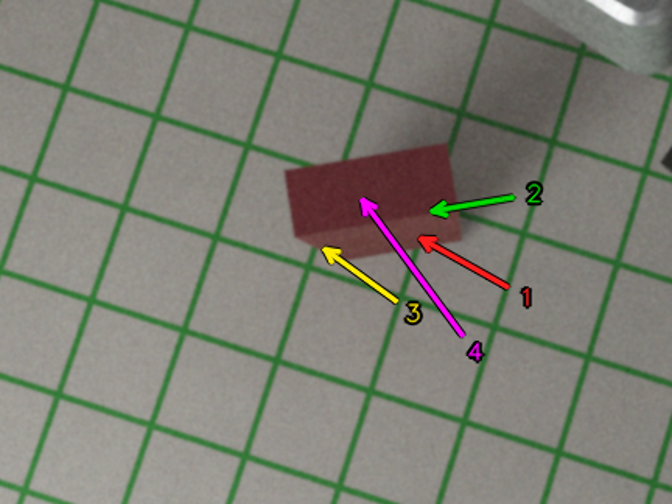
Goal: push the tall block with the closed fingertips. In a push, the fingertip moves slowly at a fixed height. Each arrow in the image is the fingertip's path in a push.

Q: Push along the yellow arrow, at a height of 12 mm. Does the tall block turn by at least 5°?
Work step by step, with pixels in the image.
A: The push goes from (396, 300) to (325, 249).
In the image, it goes mostly left.
The center of mass is at (386, 211). Projected to the push's height, it's at (395, 223).
The push's line passes below the center of mass.
Pushing left, below the center of mass, turns it clockwise.
Answer: Yes.
